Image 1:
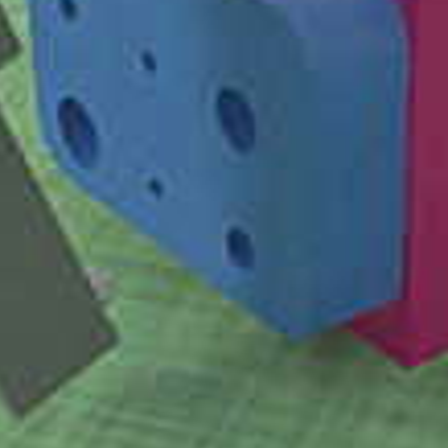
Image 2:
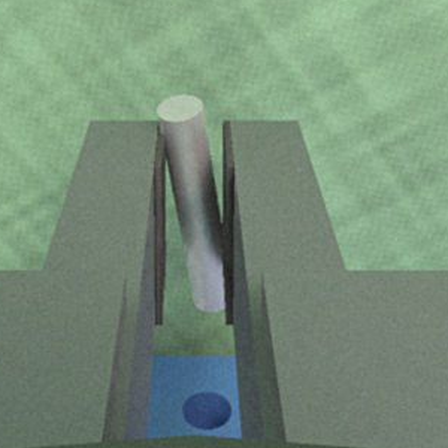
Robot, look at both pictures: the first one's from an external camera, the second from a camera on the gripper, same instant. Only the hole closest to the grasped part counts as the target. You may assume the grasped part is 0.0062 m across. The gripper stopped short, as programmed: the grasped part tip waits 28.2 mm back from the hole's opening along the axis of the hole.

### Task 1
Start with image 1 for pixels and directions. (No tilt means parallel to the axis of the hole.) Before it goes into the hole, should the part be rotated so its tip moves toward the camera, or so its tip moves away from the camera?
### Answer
It should be rotated so its tip moves toward the camera.

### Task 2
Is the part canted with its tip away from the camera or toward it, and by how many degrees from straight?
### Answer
Tip away from the camera, 6°

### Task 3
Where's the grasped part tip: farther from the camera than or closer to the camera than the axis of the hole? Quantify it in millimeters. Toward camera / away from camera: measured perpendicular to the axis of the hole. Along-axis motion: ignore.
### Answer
1.0 mm closer

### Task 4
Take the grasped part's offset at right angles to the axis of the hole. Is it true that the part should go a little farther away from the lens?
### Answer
Yes

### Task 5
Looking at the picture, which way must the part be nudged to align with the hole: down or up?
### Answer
Down

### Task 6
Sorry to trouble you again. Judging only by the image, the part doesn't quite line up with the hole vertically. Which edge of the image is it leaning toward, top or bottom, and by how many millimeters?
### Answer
Top, 2.6 mm
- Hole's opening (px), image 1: [240, 249]
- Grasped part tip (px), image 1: [104, 286]
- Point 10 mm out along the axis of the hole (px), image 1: [194, 267]
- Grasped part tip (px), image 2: [213, 297]
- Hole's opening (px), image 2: [207, 410]
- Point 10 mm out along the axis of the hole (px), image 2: [207, 368]
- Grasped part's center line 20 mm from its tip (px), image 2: [195, 194]
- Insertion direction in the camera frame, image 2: [0.00, 0.82, 0.57]
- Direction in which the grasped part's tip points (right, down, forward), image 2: [0.14, 0.81, 0.56]
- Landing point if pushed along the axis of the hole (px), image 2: [212, 423]
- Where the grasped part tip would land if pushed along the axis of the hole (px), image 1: [237, 234]
